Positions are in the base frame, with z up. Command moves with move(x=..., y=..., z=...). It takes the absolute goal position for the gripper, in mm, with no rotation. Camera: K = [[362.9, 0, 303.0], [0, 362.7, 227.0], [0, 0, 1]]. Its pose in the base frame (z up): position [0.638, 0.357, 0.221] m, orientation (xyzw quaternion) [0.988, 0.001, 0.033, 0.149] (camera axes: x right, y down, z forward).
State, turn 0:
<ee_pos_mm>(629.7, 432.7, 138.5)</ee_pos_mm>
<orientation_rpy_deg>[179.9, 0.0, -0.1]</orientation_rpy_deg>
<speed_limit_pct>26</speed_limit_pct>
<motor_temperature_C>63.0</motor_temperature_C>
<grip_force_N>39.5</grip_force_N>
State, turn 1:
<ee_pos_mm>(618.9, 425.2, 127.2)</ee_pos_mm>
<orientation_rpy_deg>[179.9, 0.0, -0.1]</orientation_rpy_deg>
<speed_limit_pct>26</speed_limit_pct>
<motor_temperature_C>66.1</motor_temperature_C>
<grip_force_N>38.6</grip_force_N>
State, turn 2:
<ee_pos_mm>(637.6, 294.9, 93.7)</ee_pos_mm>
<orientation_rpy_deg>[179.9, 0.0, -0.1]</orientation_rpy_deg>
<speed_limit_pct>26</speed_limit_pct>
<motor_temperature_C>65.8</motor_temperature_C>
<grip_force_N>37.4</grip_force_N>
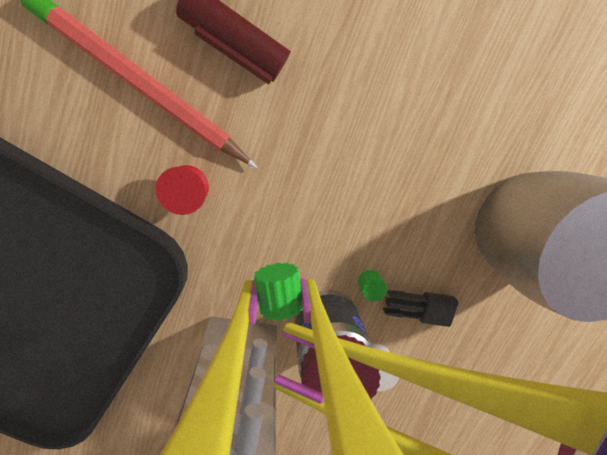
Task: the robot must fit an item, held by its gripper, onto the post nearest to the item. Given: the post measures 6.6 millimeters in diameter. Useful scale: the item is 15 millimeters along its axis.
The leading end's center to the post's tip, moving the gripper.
move(x=627.9, y=266.1, z=92.4)
